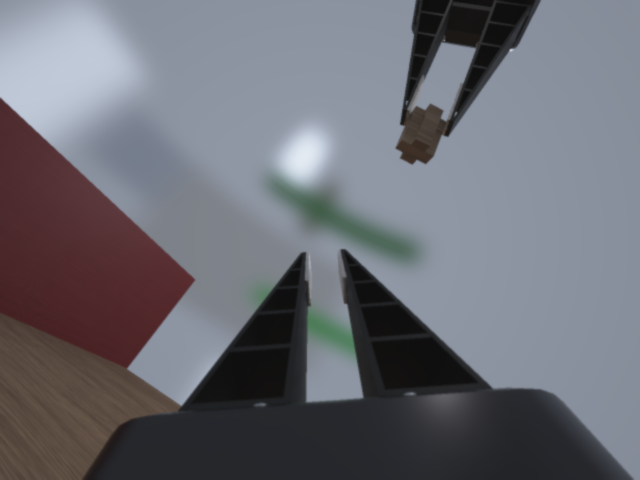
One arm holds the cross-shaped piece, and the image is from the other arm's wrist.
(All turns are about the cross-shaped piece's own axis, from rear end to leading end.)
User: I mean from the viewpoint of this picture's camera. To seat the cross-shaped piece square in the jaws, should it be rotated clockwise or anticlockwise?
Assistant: anticlockwise
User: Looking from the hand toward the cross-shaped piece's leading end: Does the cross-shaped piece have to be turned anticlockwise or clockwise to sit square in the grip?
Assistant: clockwise
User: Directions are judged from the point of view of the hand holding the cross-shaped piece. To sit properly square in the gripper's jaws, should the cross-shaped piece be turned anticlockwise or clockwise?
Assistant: clockwise
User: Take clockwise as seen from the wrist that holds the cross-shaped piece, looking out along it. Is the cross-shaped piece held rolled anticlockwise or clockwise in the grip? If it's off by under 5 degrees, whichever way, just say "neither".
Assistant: anticlockwise
